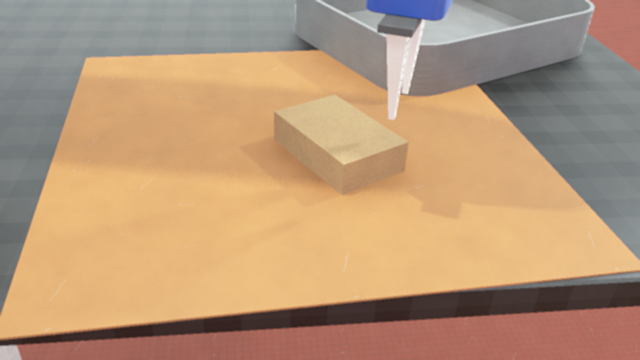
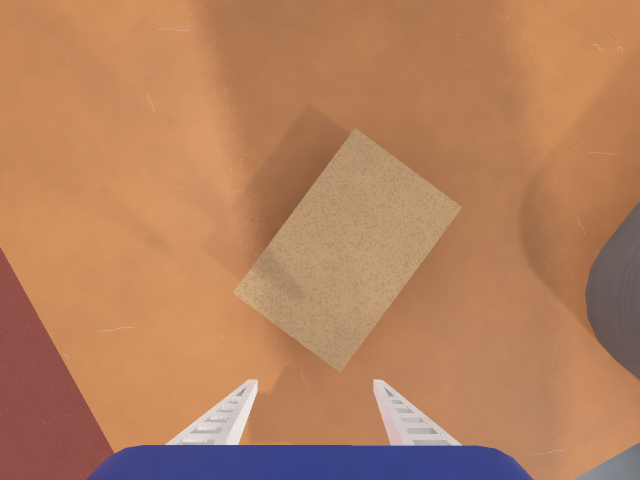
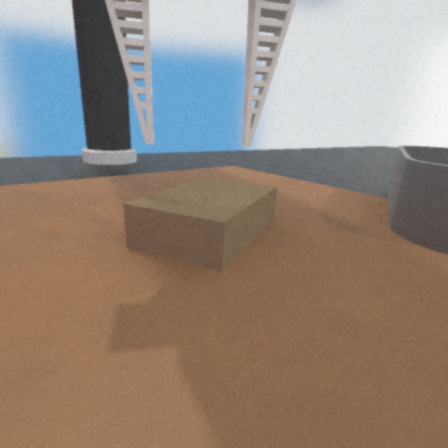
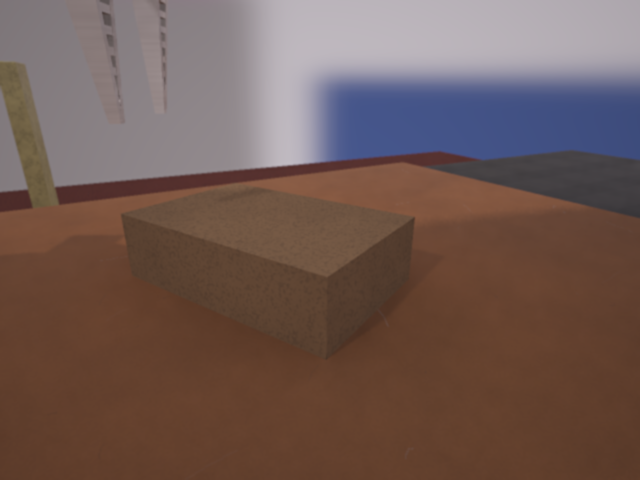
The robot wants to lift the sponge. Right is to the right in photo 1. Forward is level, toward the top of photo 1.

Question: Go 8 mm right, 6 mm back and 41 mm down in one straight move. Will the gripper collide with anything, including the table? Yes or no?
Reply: No
